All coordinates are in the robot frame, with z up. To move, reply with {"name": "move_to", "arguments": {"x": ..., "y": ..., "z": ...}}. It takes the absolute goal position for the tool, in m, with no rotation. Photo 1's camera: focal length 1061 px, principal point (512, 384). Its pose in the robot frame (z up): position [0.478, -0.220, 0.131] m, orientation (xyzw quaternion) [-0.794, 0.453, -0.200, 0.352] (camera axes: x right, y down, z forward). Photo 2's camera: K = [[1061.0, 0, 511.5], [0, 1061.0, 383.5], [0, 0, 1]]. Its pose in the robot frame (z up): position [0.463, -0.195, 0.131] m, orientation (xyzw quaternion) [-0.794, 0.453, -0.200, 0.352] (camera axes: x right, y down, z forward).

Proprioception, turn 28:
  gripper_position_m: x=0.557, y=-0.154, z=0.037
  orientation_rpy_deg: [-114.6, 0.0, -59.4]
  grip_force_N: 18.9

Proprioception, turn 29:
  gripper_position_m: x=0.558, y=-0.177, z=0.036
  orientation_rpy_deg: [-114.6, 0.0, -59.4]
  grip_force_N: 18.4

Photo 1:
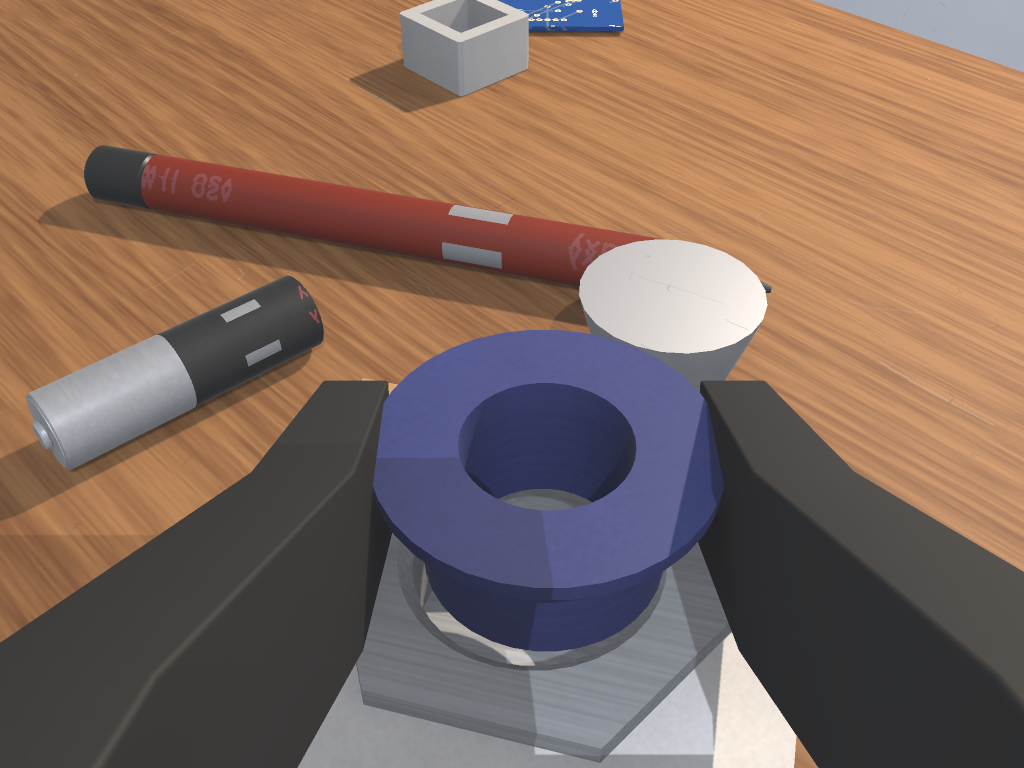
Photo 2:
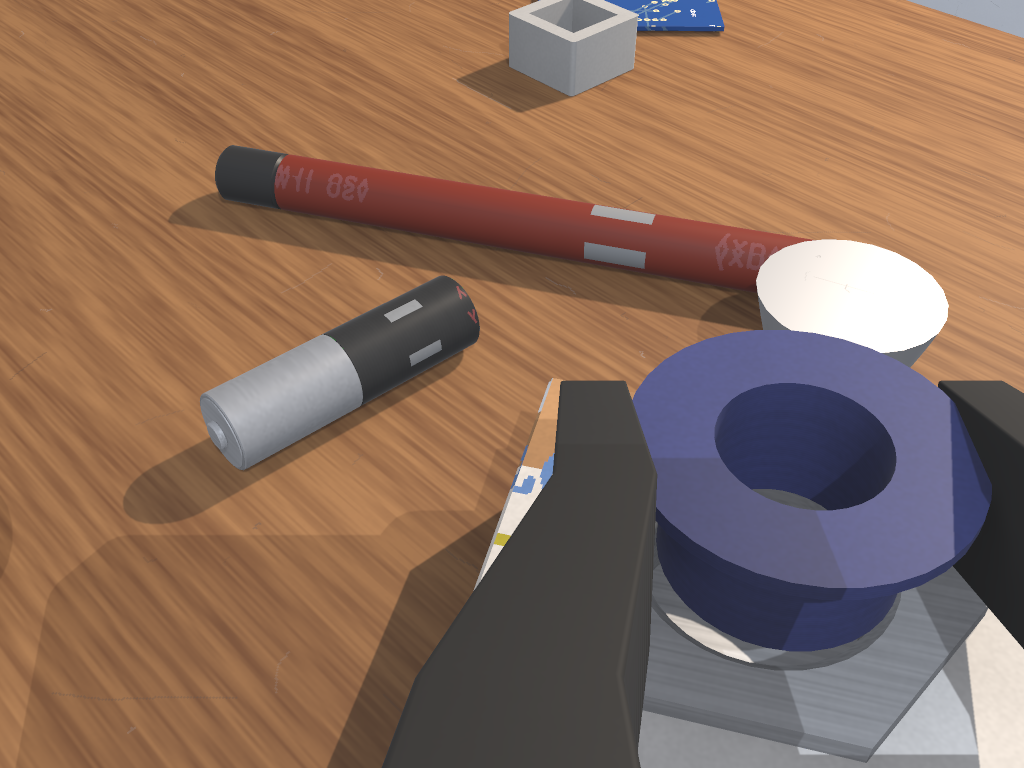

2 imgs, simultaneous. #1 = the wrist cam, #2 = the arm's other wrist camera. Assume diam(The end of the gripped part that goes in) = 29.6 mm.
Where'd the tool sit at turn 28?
x=0.557, y=-0.154, z=0.037
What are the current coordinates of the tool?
x=0.558, y=-0.177, z=0.036
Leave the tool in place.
{"name": "move_to", "arguments": {"x": 0.558, "y": -0.177, "z": 0.036}}
